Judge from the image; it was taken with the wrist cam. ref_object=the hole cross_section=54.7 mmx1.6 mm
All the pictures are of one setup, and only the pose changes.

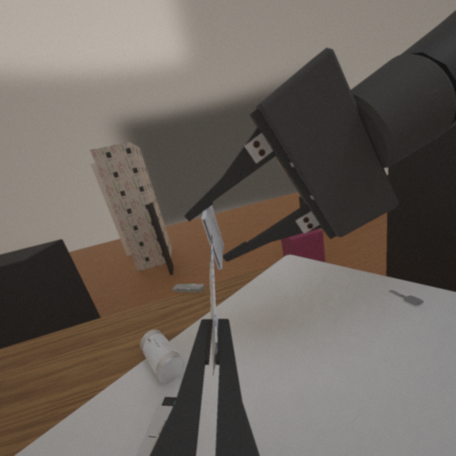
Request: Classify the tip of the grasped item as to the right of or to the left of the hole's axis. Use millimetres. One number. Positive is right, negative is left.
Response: -0.5
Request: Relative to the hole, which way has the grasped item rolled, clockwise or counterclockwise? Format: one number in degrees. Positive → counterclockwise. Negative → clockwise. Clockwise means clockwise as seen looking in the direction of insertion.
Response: -18
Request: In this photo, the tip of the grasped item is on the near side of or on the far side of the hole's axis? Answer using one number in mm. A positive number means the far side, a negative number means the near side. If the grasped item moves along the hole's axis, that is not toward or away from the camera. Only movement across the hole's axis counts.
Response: 6.0
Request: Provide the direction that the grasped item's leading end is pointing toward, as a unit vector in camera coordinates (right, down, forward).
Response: [-0.09, -0.67, 0.73]
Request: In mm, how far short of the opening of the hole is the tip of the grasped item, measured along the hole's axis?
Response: 8.0 mm

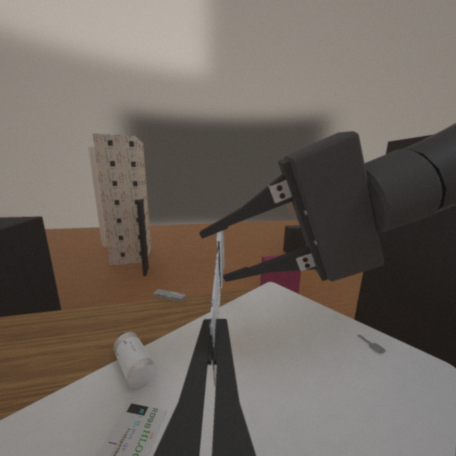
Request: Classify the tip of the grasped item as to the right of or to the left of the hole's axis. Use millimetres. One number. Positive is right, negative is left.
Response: 0.0
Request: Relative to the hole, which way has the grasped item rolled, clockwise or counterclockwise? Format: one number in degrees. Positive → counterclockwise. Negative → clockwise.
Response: 0
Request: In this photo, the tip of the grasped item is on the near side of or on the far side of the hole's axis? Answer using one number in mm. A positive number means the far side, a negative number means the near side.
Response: 0.0
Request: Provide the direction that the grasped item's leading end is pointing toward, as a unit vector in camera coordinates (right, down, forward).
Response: [0.00, -0.39, 0.92]
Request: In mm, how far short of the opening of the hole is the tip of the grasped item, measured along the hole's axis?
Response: 11.5 mm

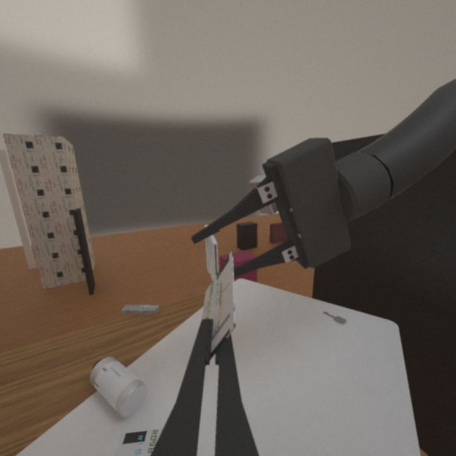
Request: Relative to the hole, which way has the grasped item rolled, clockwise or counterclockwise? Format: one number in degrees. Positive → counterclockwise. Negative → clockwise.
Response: -30
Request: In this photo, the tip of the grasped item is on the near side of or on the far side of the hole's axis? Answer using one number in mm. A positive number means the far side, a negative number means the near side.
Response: -4.2
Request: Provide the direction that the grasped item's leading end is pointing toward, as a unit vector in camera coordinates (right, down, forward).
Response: [0.00, -0.39, 0.92]
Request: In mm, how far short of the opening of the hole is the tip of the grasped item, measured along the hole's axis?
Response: 13.5 mm

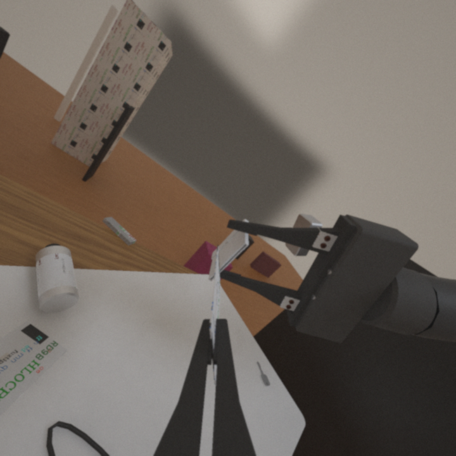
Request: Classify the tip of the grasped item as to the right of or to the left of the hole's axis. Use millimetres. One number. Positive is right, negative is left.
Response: -6.9
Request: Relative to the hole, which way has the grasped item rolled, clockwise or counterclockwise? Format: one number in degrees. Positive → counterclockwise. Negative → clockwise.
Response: 39
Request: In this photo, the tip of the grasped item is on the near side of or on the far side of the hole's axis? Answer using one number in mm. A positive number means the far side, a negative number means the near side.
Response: 6.9
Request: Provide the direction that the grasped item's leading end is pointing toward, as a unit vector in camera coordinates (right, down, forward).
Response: [0.00, -0.44, 0.90]
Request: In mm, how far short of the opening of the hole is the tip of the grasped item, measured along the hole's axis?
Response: 1.4 mm

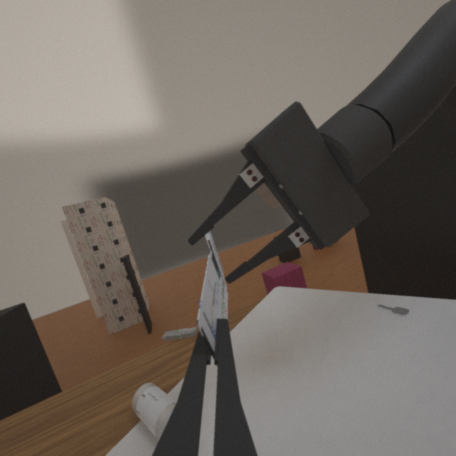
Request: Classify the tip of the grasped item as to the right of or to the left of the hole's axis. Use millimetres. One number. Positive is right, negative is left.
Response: 0.3
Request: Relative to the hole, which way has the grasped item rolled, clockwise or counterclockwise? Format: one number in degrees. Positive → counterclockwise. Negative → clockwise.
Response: 1
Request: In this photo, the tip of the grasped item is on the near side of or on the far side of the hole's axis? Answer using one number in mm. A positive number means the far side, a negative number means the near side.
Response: 5.0
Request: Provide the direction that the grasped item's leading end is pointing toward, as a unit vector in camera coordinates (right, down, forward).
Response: [0.00, -0.39, 0.92]
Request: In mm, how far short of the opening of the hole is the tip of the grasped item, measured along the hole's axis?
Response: 5.3 mm

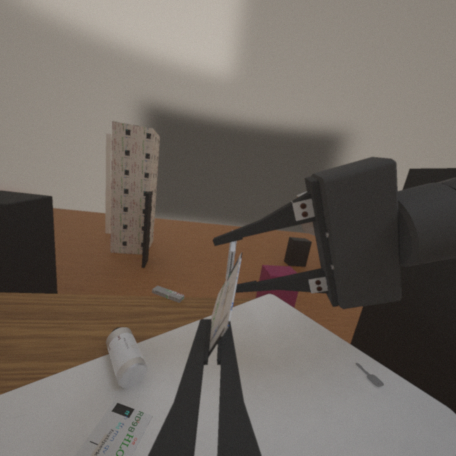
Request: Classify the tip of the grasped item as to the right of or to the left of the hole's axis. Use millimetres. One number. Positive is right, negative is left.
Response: 0.2
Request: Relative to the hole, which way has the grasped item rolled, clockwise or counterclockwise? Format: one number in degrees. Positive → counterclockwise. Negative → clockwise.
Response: -19
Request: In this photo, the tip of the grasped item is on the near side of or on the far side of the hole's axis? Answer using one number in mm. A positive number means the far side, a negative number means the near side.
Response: -3.6
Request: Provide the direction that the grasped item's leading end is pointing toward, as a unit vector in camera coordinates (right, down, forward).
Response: [0.15, -0.35, 0.93]
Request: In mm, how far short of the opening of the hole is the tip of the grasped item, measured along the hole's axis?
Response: 1.6 mm

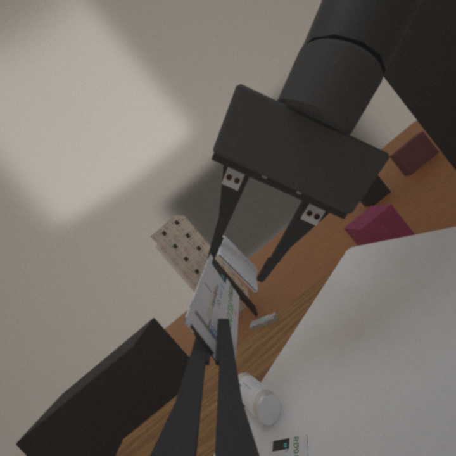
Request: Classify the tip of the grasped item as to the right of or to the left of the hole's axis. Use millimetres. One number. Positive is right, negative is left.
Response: -12.5
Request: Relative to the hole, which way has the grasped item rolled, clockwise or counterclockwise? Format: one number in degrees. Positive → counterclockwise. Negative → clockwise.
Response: -12
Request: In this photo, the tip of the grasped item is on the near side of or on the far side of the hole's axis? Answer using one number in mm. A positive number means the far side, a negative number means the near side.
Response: -1.7
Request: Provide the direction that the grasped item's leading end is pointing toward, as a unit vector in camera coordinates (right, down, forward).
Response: [0.08, -0.32, 0.94]
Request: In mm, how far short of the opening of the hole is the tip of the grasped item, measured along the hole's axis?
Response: 10.4 mm

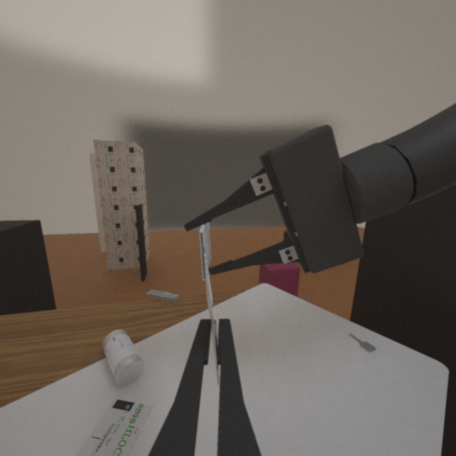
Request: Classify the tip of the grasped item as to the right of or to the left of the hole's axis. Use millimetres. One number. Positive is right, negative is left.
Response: 5.4
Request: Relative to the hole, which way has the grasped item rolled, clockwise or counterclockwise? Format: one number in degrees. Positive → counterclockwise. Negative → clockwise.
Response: 0
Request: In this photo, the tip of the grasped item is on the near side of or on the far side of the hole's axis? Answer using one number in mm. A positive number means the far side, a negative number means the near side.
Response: 3.7
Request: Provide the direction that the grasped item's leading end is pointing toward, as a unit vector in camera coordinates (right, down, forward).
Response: [-0.18, -0.40, 0.90]
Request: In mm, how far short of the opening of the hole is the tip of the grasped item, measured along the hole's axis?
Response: 19.5 mm
